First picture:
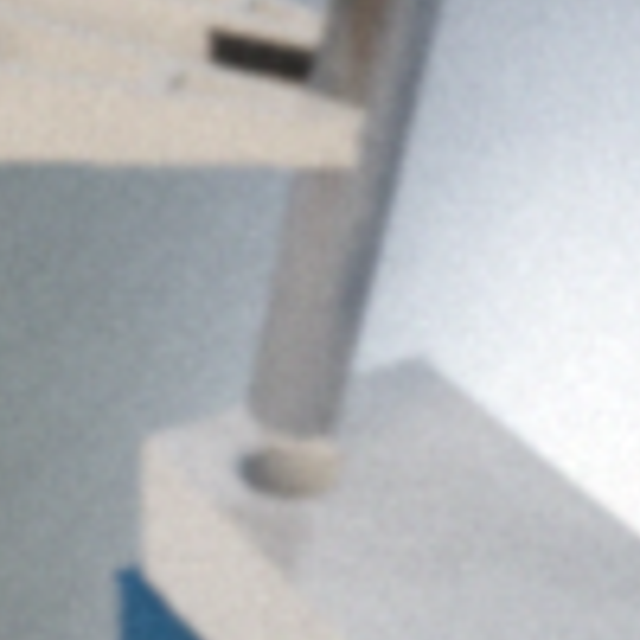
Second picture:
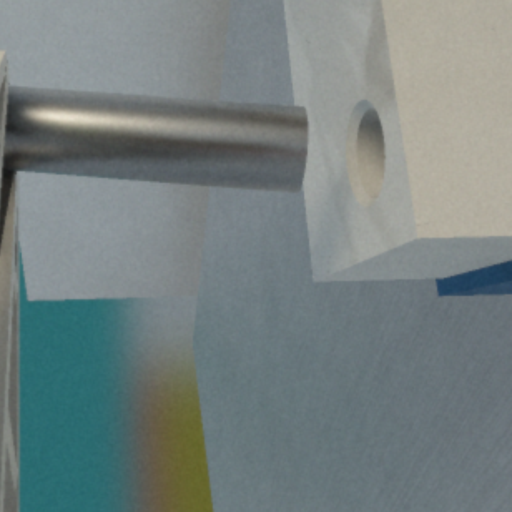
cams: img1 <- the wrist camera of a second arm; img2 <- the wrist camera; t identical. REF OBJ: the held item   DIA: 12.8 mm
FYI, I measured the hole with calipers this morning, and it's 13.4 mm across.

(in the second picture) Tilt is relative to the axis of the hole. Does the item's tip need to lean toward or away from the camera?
It needs to lean away from the camera.
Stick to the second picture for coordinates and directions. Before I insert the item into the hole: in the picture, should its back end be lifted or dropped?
Dropped
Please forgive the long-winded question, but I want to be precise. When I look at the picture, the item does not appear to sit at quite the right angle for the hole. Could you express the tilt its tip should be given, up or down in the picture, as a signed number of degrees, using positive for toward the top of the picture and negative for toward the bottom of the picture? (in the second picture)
+6°
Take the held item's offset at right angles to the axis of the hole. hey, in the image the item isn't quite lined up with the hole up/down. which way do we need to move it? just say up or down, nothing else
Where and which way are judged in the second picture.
down
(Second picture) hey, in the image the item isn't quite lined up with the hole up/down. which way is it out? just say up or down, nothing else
up
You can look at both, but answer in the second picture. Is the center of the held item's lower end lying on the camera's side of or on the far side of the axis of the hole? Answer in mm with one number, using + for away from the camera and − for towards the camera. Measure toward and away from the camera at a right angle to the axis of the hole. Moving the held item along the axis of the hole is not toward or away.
-0.3
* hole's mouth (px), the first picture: x=289, y=465
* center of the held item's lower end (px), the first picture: x=293, y=409
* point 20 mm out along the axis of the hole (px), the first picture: x=297, y=339
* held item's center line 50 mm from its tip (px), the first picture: x=370, y=67
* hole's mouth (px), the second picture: x=364, y=153
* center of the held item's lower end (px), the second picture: x=299, y=149
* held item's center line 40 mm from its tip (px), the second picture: x=30, y=129
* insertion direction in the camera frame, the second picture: [1.00, -0.02, 0.03]
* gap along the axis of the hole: 9.6 mm
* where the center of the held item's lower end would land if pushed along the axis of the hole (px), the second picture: x=364, y=148
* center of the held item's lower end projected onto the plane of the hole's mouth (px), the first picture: x=289, y=468
